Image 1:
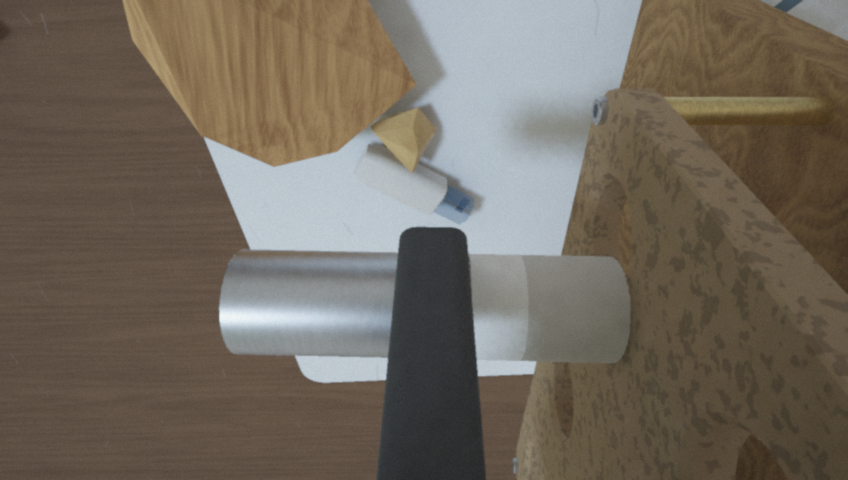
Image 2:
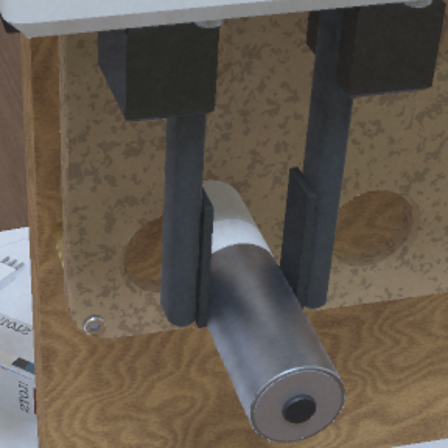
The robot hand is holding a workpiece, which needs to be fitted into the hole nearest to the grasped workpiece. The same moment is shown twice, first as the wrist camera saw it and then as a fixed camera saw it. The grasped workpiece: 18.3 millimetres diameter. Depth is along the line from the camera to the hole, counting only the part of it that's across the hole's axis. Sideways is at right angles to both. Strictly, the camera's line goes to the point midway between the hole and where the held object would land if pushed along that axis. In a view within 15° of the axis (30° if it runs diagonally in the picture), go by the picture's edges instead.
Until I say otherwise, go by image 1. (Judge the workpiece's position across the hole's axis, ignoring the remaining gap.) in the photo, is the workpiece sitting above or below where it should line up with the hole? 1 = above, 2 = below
2

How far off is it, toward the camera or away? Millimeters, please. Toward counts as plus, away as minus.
+3 mm
